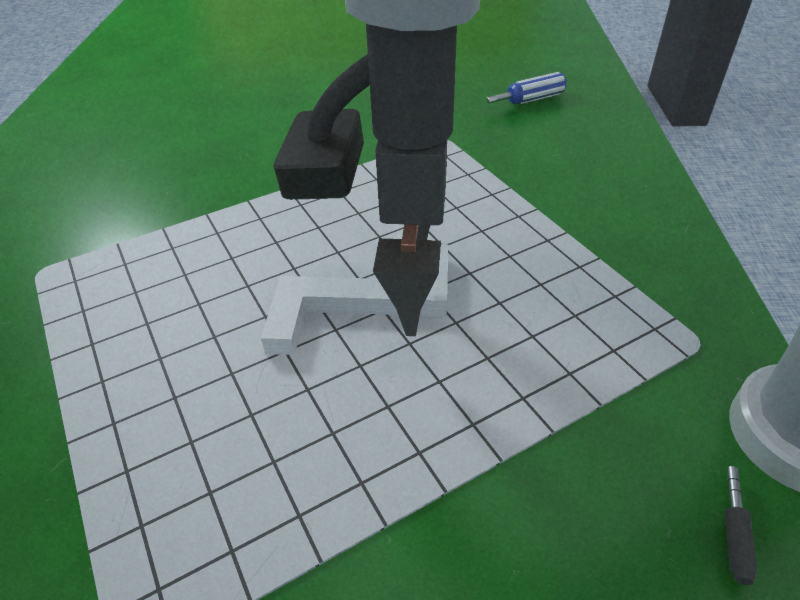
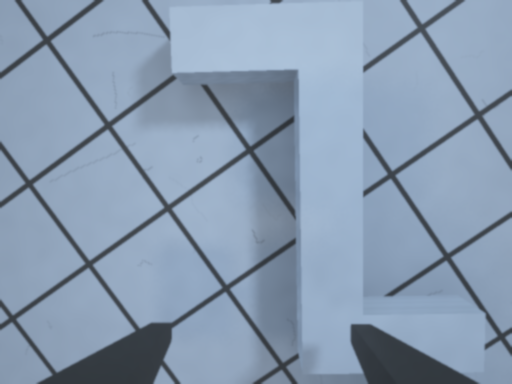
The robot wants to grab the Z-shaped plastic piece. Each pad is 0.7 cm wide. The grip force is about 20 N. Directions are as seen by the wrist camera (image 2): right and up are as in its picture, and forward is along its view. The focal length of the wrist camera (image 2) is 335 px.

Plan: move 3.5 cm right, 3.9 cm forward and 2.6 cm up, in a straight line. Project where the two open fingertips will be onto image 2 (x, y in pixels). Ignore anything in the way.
[269, 238] and [402, 238]

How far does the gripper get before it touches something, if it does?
About 4.5 cm

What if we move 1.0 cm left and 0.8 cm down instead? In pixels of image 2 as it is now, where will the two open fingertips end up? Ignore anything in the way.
[143, 353] and [322, 355]

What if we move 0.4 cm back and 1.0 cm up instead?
[169, 305] and [353, 307]

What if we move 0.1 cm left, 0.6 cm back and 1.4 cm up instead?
[165, 295] and [353, 296]

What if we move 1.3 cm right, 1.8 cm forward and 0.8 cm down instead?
[216, 332] and [370, 334]
